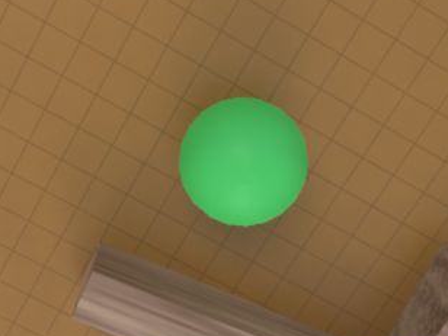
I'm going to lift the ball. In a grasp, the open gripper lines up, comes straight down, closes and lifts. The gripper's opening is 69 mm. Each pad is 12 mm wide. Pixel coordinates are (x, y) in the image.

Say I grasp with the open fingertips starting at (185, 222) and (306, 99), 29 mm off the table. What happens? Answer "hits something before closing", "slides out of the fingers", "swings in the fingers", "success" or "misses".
success
